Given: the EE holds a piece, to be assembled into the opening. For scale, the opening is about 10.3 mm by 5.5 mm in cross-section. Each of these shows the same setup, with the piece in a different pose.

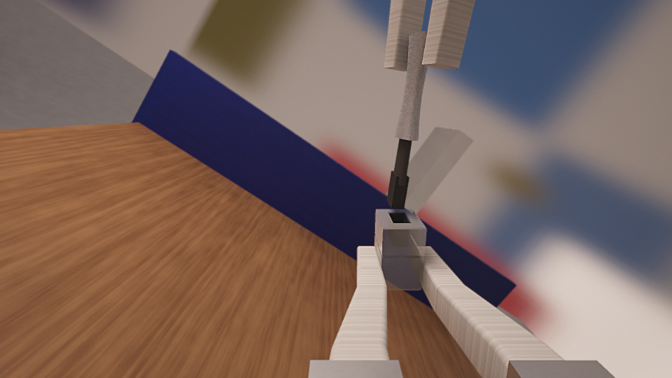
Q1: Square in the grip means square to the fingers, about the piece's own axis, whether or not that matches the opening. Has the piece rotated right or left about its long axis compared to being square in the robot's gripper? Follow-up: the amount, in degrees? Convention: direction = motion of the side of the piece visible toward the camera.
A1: 24.5° left
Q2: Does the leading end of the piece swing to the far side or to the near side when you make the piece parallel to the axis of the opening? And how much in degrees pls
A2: 1.4° to the far side
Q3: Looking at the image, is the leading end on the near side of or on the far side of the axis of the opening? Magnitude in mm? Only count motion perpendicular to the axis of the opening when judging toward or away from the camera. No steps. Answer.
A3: 7.8 mm to the far side
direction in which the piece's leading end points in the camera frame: [-0.10, 0.96, 0.26]

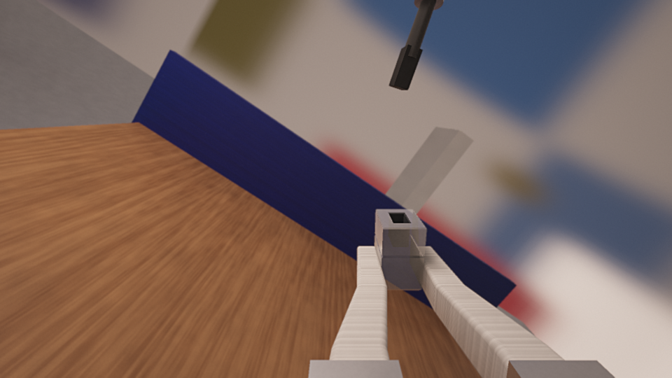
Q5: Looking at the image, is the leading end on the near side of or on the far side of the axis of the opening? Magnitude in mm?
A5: 0.6 mm to the near side
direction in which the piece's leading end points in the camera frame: [-0.30, 0.91, 0.27]
